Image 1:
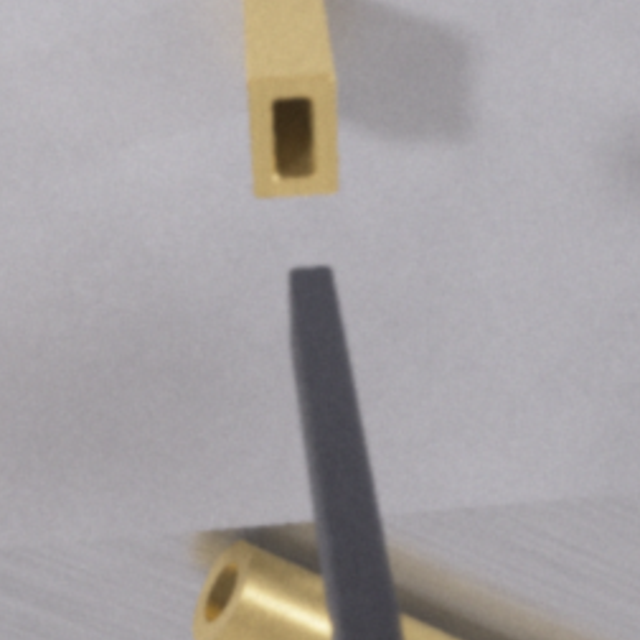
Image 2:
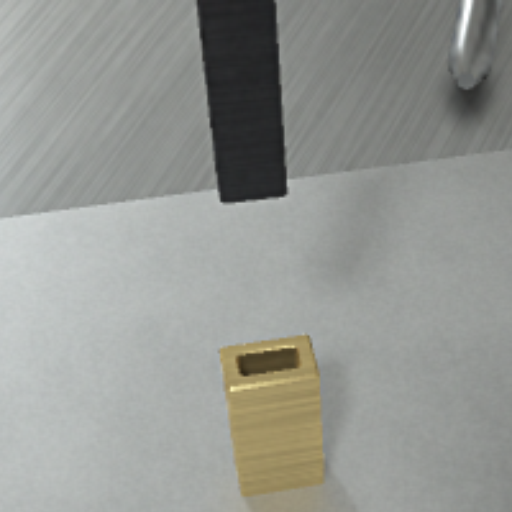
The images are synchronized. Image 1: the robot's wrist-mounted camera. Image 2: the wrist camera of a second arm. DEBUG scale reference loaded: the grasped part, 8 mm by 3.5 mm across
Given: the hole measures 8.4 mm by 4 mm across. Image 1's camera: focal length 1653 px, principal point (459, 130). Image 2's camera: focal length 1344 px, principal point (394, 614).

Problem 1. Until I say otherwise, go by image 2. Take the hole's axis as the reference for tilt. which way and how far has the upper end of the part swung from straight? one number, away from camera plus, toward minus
+2°
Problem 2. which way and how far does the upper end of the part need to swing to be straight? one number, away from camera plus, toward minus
-2°
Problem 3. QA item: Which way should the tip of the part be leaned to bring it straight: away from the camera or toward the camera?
The tip should be leaned 2° away from the camera.
